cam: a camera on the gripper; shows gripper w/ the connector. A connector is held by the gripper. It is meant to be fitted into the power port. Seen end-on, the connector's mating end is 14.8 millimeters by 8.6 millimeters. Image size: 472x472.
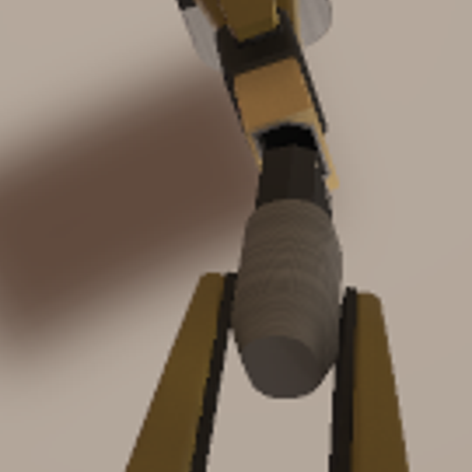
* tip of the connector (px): [300, 180]
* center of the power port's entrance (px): [293, 160]
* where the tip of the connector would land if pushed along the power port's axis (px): [294, 159]
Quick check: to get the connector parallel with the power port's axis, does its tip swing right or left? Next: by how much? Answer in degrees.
left, 13°
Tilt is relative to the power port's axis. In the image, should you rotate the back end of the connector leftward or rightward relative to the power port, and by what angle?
Rightward, 13°
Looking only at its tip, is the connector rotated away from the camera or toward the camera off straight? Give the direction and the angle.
Away from the camera, 4°
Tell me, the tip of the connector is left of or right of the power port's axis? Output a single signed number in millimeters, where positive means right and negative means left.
0
